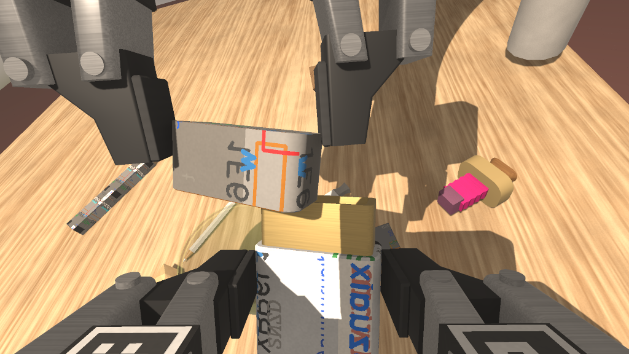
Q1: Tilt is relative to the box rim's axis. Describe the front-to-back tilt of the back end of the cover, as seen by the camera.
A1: Leaning toward the camera
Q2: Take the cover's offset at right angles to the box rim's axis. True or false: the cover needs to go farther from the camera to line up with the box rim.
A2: True
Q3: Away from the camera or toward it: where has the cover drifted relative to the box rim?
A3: Toward it
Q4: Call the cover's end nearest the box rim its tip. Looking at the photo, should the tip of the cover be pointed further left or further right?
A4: It should be pointed further right.
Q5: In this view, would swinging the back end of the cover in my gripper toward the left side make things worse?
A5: No
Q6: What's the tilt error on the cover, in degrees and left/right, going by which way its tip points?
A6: 4° left
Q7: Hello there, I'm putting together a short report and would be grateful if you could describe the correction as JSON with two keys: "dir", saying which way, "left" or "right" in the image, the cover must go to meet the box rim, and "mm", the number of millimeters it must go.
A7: {"dir": "right", "mm": 20.7}
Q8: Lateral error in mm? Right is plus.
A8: -20.7 mm
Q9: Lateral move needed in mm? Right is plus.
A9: 20.7 mm
